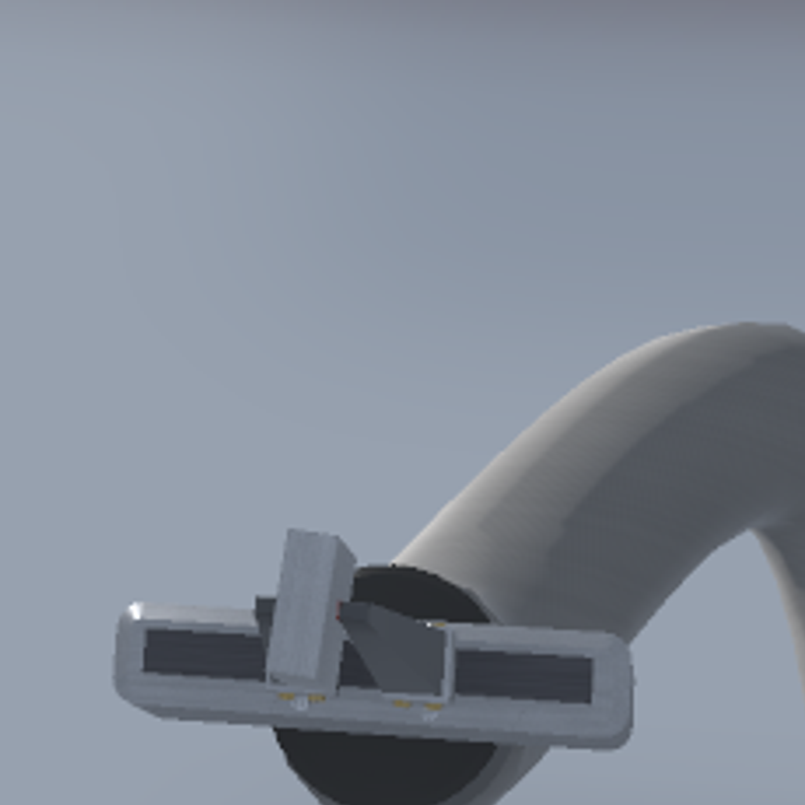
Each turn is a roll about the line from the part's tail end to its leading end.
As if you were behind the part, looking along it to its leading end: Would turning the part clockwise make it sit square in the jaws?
yes
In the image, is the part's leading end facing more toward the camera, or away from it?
toward
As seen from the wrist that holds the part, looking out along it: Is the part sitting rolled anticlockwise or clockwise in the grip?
anticlockwise
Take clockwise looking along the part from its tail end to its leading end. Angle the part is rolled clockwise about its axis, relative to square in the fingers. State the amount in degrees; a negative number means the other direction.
-6
